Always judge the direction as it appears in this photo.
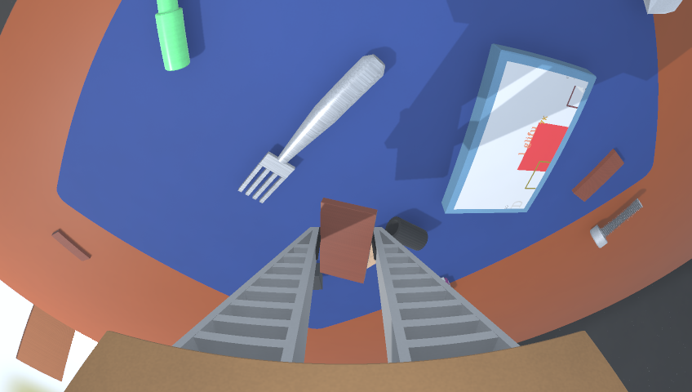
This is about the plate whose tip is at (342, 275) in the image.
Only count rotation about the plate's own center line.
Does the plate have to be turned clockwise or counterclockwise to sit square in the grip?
counterclockwise
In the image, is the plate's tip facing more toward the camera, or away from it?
away
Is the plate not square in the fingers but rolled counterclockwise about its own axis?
no
